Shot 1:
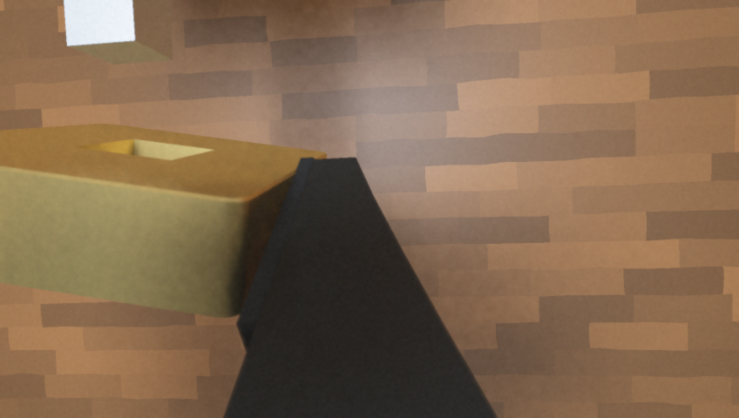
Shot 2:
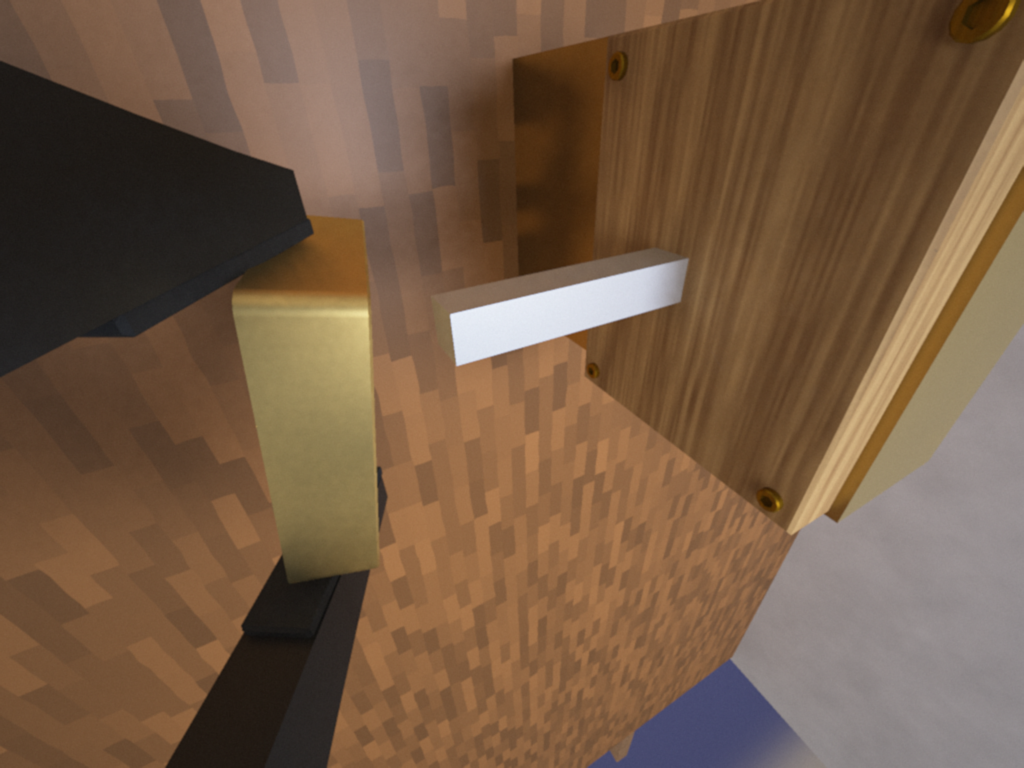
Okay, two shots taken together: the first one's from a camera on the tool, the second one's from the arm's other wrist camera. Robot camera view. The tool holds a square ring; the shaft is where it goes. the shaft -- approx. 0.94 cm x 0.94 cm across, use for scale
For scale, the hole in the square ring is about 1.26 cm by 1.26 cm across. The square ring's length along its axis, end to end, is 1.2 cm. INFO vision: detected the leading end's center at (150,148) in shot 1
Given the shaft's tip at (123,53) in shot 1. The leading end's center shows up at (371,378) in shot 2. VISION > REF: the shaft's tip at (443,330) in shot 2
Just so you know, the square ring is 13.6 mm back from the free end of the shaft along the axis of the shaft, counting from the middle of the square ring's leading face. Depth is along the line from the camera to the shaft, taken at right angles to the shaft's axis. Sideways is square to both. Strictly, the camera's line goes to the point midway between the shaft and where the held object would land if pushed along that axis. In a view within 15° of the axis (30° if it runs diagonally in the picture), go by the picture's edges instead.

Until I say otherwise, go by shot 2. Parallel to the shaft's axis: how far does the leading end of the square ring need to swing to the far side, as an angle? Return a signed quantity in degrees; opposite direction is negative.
+4

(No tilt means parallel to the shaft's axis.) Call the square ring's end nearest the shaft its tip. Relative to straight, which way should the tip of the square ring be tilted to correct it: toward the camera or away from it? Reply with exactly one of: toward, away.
away

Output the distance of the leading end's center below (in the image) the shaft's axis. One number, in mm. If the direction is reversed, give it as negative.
+5

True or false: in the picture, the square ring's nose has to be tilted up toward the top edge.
True

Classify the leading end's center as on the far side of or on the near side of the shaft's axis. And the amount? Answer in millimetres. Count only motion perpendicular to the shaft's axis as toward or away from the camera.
0 mm

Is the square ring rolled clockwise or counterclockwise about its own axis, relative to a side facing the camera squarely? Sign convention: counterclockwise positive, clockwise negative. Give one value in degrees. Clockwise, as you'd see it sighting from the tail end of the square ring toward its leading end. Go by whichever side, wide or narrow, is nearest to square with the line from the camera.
-30
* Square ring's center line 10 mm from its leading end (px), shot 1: (150,219)
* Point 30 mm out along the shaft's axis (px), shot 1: (137,266)
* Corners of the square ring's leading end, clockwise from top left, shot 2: (363,217), (370,298), (380,573), (371,412)
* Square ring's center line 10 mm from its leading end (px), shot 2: (302,380)
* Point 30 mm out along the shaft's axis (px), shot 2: (247,379)
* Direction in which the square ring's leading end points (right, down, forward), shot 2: [0.94, -0.04, 0.33]
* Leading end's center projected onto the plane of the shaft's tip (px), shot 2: (450,356)
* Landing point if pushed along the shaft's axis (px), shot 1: (144,47)

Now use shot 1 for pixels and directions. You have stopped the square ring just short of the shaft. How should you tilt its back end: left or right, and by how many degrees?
Right, 3°
